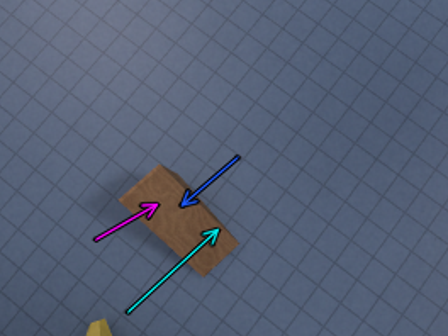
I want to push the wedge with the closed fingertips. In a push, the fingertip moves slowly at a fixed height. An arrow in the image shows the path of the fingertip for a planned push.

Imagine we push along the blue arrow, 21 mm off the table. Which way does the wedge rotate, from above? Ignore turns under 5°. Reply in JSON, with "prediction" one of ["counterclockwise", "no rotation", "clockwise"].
{"prediction": "no rotation"}
